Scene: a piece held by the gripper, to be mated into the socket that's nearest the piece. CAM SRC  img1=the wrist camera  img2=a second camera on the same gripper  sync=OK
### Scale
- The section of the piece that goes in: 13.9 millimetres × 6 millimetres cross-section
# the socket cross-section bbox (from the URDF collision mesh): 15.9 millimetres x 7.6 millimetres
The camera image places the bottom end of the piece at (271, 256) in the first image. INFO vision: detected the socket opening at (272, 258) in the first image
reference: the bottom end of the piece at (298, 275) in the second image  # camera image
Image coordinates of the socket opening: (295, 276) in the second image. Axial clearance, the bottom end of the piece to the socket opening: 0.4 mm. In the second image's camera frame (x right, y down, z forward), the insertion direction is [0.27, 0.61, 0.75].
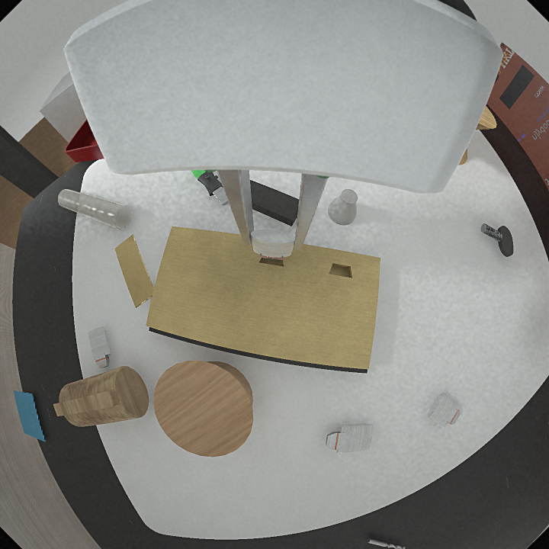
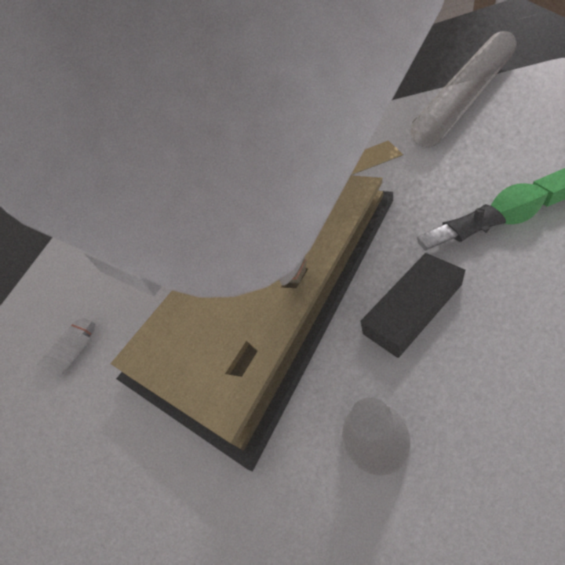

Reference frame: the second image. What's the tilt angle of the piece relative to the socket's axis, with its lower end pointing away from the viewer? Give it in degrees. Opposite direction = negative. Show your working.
If it were straight, the piece would be seen about 42° from end-on
It's seen about 40° from end-on
Its tail end leans 42 - 40 = 2° toward the viewer, so its lower end points away from the viewer
So: 2
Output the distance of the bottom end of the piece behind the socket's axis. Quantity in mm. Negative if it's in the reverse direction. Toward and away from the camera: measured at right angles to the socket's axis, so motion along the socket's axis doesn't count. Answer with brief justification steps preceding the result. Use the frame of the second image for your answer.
The second image: lower end at (298, 275), socket at (295, 276)
The first image: lower end at (271, 256), socket at (272, 258)
Let g be the gap along the axis, d the offset away from the second image's camera, and s the offset to the right in the second image
s ≈ 1.5 mm
In the second image it looks -0.3 mm out along the axis: 0.68 g + 0.74 d - 0.01 s = -0.3
In the first image it looks 0.0 mm across the axis (right is positive): -0.89 d - 0.45 s = 0.0
Solving: g = 0.4 mm, d = -0.8 mm
So: -0.8
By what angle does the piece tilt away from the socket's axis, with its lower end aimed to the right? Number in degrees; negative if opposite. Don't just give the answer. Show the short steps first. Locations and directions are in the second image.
Lower end at (298, 275)
10 mm back along its center line: (292, 262)
If it were straight, that would be at (293, 261)
The difference has a component of 0.9 px to the left
At about 2.31 px/mm, that's 0.9 / 2.31 = 0.4 mm
Its tail end leans asin(0.4 / 10) = 2° that way, so its lower end points to the right
So: 2
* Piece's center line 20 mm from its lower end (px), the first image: (272, 244)
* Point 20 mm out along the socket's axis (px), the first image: (270, 247)
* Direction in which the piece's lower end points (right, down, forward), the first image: [-0.03, 0.24, 0.97]
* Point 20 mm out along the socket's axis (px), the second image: (283, 246)
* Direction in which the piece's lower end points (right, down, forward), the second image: [0.29, 0.55, 0.78]
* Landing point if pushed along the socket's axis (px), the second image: (299, 276)
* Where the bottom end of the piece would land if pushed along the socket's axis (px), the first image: (271, 256)
